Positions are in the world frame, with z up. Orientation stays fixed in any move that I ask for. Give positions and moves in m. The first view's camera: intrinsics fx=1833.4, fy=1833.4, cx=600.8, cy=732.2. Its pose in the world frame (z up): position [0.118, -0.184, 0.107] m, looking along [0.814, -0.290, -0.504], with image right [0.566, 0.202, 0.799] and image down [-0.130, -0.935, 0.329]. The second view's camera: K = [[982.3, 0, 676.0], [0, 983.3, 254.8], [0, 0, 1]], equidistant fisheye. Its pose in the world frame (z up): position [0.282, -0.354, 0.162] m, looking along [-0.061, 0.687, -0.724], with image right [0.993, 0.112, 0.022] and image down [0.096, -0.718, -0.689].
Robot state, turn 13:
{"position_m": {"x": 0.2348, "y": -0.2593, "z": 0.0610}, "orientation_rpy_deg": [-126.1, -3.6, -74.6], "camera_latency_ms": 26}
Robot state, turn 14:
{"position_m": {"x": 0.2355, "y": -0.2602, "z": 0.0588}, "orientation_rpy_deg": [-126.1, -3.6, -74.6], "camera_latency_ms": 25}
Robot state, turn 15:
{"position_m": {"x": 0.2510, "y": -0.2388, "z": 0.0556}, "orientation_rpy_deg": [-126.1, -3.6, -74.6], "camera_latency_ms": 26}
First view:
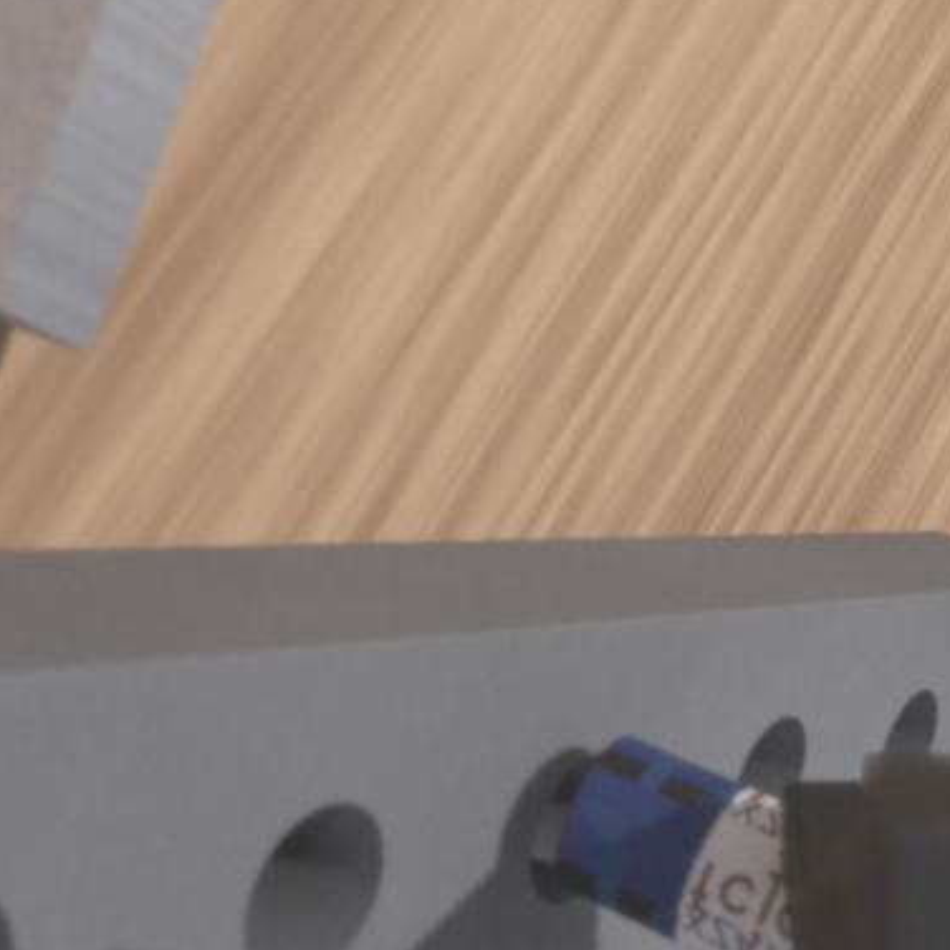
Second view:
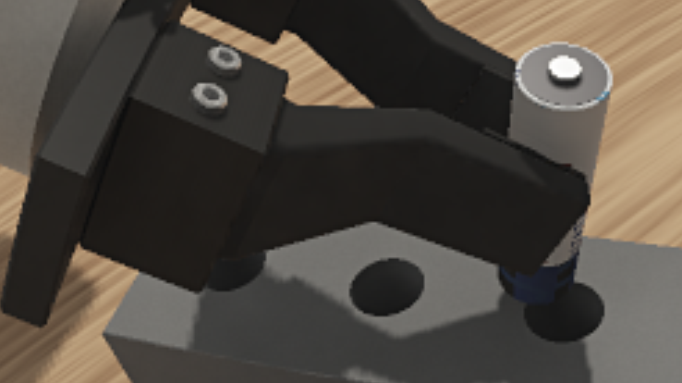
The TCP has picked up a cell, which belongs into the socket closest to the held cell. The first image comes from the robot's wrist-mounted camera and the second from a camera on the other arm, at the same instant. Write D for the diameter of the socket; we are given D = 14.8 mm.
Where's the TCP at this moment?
{"x": 0.2510, "y": -0.2388, "z": 0.0556}

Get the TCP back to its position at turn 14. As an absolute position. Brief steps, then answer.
Now at {"x": 0.2510, "y": -0.2388, "z": 0.0556}
Move by {"x": -0.0155, "y": -0.0214, "z": 0.0032}
x: 0.2510 - 0.0155 = 0.2355
y: -0.2388 - 0.0214 = -0.2602
z: 0.0556 + 0.0032 = 0.0588
So: {"x": 0.2355, "y": -0.2602, "z": 0.0588}

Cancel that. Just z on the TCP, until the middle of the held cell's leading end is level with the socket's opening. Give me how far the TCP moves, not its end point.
{"x": 0.0000, "y": 0.0000, "z": -0.0044}

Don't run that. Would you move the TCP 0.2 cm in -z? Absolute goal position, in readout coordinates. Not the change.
{"x": 0.2510, "y": -0.2388, "z": 0.0536}
